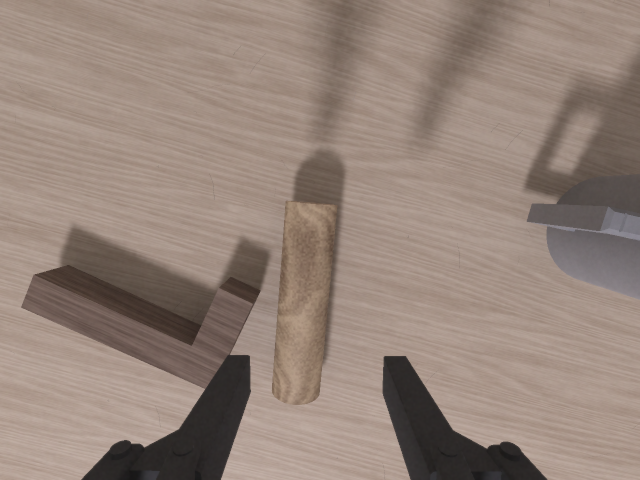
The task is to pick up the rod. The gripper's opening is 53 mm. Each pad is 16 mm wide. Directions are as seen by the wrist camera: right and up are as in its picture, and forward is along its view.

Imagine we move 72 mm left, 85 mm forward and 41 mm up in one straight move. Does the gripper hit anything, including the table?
No
